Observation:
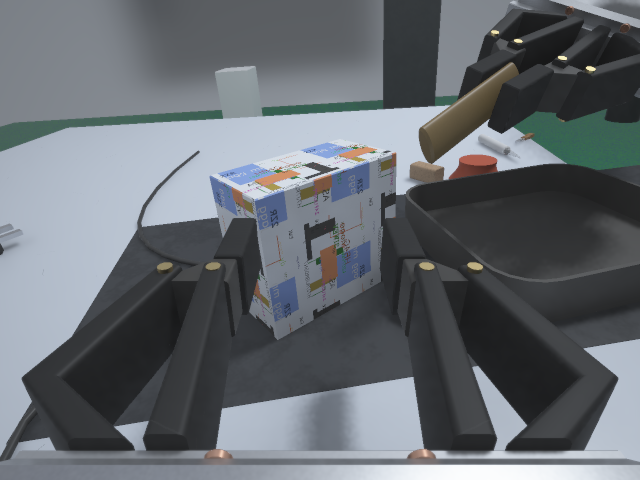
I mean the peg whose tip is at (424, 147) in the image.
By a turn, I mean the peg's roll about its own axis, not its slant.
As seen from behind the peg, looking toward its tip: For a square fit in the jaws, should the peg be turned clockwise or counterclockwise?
counterclockwise
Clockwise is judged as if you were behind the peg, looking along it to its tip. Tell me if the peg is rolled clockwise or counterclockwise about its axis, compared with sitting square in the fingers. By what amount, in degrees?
28° clockwise
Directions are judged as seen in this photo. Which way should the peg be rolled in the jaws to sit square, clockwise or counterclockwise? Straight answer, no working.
clockwise
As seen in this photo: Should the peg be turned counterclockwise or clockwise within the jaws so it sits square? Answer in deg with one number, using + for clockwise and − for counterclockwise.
28
